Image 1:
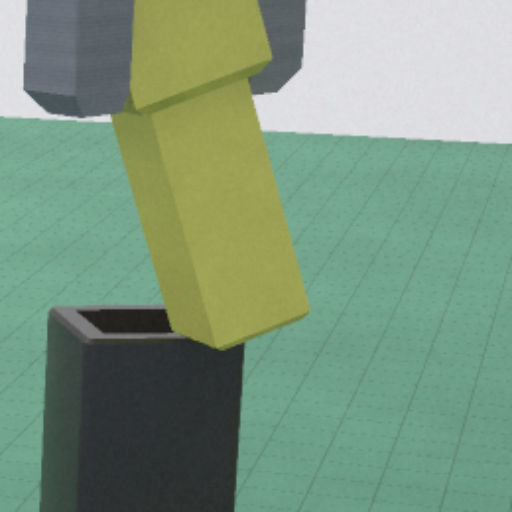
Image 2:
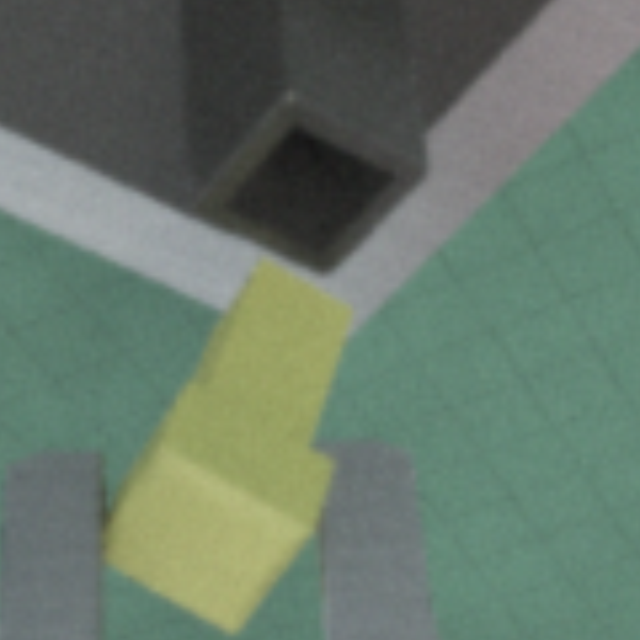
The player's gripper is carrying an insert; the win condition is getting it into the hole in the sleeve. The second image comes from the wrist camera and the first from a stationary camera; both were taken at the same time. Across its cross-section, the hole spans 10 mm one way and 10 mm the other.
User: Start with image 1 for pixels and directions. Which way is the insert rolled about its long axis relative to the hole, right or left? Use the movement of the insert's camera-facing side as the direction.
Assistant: Right
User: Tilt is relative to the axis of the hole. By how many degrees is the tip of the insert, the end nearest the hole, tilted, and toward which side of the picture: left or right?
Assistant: 18° to the right
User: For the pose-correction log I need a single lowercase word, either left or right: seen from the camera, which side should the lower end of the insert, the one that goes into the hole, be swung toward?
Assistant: left
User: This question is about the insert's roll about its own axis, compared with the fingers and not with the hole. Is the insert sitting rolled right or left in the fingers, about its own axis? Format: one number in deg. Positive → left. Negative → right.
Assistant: 29
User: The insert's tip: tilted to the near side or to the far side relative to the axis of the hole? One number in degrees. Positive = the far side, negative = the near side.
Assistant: 5
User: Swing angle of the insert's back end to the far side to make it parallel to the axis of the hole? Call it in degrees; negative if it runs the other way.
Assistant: 5
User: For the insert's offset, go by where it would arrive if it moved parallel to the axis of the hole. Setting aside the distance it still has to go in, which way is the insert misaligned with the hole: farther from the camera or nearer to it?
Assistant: Nearer
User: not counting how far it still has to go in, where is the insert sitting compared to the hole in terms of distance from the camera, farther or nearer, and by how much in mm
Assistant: nearer, 8.7 mm
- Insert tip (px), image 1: (241, 327)
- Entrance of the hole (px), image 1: (144, 321)
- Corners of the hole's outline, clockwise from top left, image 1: (74, 310), (182, 308), (216, 332), (104, 334)
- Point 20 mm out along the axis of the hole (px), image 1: (155, 98)
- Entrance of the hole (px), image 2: (308, 192)
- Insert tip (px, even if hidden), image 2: (284, 315)
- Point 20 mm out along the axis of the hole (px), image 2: (326, 371)
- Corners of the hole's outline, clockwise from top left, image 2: (294, 123), (397, 176), (322, 256), (221, 207)
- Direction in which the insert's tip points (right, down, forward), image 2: [0.27, -0.58, 0.77]
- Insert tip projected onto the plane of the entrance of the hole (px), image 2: (283, 301)
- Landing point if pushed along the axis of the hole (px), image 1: (240, 347)
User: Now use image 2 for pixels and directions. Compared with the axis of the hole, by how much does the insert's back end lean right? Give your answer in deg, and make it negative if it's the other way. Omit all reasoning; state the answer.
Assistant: -14
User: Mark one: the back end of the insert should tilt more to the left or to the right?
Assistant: right
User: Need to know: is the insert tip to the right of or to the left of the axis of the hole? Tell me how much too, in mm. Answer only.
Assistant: Left, 2.8 mm
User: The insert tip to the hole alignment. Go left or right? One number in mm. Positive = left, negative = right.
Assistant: -2.8
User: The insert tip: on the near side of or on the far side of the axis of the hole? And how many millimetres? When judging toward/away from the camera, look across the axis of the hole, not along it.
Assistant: Far side, 11.7 mm
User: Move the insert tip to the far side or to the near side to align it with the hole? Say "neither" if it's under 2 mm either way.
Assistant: Near side
